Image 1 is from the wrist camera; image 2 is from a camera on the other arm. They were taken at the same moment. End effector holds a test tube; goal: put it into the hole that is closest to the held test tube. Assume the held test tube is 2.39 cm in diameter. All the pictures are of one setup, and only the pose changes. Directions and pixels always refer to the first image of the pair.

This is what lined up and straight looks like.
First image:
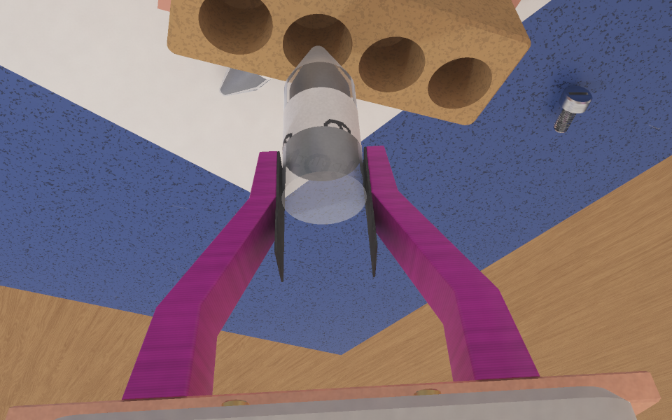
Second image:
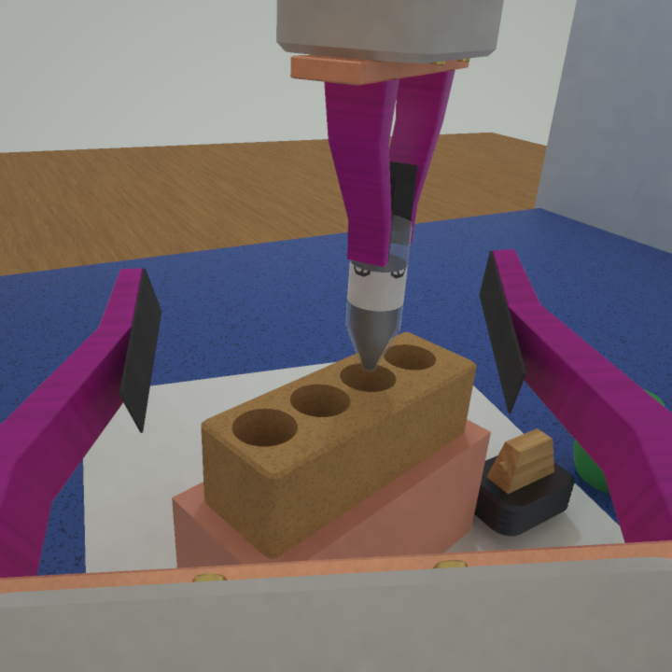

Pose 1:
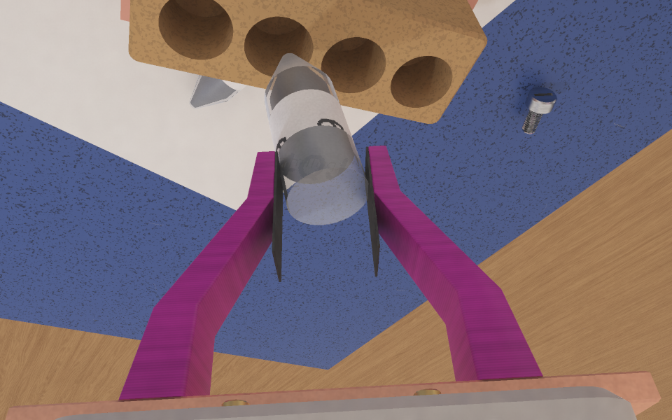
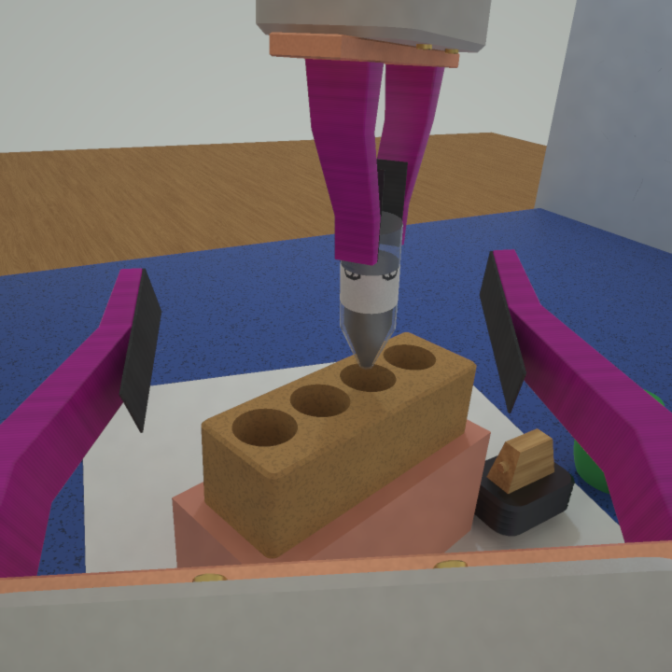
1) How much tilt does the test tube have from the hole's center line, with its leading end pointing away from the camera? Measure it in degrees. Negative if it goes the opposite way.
0
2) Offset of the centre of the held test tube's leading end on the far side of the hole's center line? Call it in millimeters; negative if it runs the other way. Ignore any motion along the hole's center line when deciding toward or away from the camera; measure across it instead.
0.0
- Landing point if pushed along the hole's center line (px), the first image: [288, 48]
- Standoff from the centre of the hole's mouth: 7.7 mm
